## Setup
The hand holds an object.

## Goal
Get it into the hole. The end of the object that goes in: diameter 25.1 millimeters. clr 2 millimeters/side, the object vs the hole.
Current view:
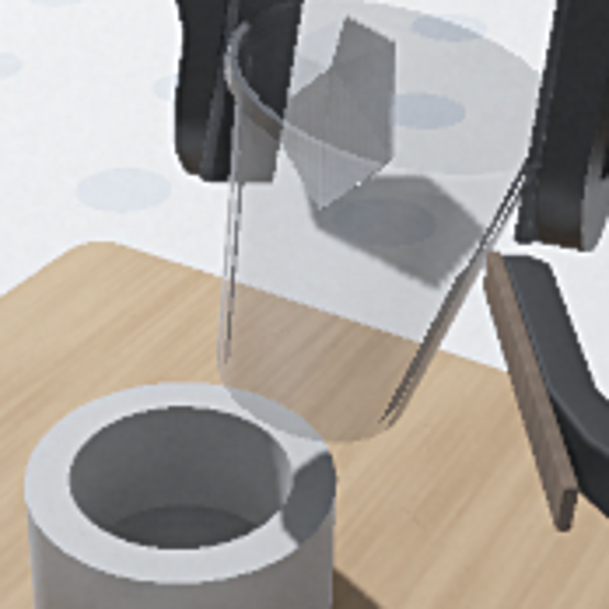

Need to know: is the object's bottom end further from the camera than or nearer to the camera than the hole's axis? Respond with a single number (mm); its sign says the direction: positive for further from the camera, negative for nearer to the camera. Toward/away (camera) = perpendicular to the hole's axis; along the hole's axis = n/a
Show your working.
Lower end at (312, 372), hole at (180, 473)
Gap along the axis ≈ 12.8 mm
Pushed straight in, it lands at (309, 453)
Its miss has a component of 22.2 px further from the camera
Scale that way ≈ 4.82 px/mm
Offset = 22.2 / 4.82 = 4.6 mm
Final answer: 4.6
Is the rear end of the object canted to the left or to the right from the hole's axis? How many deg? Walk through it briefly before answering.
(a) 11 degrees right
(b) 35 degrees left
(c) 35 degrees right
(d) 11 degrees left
Lower end at (312, 372)
30 mm back along its center line: (368, 180)
If it were straight, that would be at (319, 163)
The difference has a component of 48.6 px to the right
At about 8.51 px/mm, that's 48.6 / 8.51 = 5.7 mm
Its rear end leans asin(5.7 / 30) = 11° that way, so its lower end points to the left
Final answer: a
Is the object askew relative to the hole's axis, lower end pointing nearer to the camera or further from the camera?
Further
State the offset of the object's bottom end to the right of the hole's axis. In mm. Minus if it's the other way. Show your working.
Lower end at (312, 372), hole at (180, 473)
Gap along the axis ≈ 12.8 mm
Pushed straight in, it lands at (309, 453)
Its miss has a component of 129.1 px to the right
Scale that way ≈ 7.64 px/mm
Offset = 129.1 / 7.64 = 16.9 mm
Final answer: 16.9
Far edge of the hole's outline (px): (185, 406)
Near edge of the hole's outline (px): (175, 549)
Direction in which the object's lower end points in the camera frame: [-0.17, 0.82, 0.54]
